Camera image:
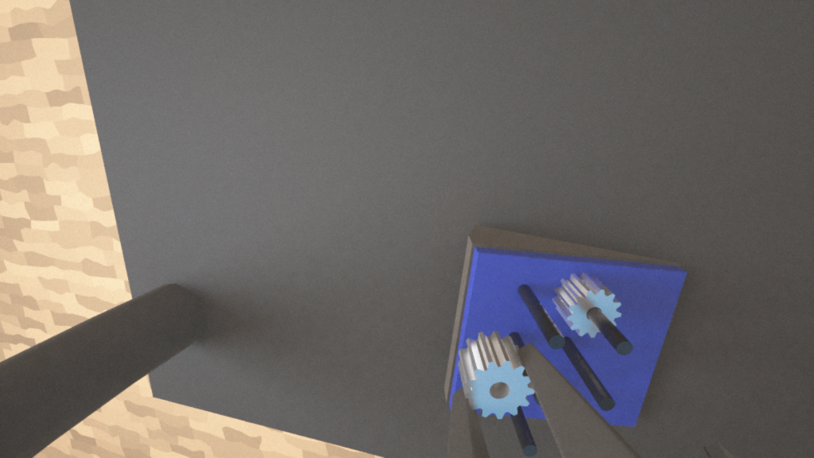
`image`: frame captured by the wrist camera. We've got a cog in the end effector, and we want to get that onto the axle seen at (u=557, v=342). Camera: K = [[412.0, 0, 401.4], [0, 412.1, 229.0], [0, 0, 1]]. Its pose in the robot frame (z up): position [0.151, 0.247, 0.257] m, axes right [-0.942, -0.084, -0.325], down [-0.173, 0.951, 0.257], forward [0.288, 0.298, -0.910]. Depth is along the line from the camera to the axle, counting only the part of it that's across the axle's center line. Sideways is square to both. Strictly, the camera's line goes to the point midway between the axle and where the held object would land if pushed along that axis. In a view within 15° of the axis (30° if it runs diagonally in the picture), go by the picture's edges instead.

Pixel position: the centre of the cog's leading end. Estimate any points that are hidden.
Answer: [488, 358]
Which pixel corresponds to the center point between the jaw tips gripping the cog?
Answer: [493, 371]
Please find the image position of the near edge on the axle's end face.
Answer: [554, 336]
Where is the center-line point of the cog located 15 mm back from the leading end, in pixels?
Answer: [496, 380]
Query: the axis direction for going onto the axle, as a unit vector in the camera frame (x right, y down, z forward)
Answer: [0.00, -0.30, 0.95]
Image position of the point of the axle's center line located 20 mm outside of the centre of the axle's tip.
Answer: [575, 371]
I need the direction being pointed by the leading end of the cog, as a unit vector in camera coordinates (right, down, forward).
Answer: [0.00, -0.30, 0.95]
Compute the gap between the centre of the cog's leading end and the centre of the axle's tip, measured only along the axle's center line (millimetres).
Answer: 0.1
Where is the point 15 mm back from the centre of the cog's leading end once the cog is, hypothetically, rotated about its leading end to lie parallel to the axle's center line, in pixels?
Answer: [496, 380]
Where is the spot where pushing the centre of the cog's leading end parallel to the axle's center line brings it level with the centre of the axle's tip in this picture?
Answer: [488, 357]
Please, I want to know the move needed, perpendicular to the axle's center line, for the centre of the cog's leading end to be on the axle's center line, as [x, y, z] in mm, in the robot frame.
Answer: [-26.8, -10.2, -9.2]
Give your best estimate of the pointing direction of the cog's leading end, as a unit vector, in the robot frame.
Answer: [0.33, -0.01, -0.94]
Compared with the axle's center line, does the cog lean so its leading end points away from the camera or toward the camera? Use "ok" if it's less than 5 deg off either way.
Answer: ok
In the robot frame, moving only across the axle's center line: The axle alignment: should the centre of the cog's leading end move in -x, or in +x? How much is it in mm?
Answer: 26.8 mm -x
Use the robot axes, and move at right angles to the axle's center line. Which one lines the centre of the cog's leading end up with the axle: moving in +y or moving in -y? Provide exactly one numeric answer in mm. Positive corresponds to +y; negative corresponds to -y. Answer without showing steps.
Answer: -10.2
